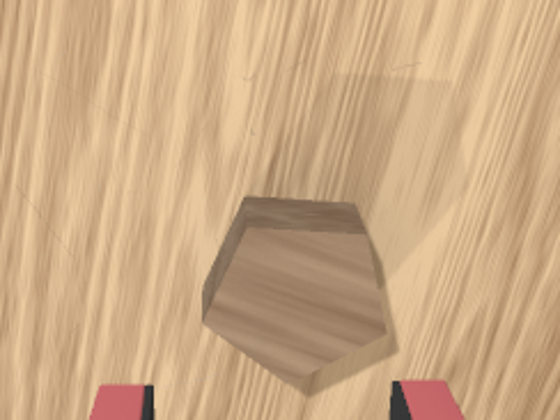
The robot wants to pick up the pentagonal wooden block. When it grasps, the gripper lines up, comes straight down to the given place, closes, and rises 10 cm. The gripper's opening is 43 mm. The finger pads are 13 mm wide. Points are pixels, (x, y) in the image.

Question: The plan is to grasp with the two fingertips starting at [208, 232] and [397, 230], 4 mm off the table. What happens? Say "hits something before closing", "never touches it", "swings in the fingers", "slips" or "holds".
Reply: holds
